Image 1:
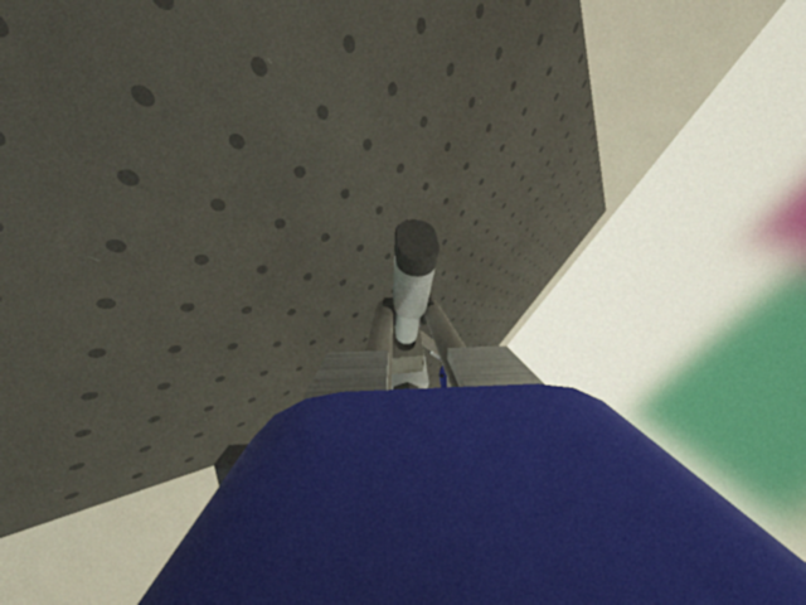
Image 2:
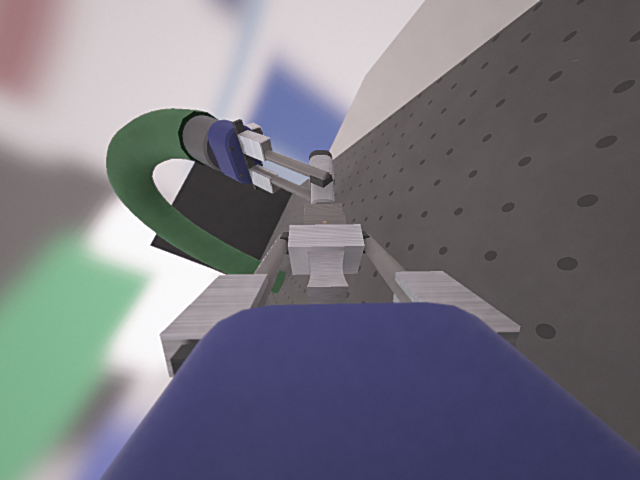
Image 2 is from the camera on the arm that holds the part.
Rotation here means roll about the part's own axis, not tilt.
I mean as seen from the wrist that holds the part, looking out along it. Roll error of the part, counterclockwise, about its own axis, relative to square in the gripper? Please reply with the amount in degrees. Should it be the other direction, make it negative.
0
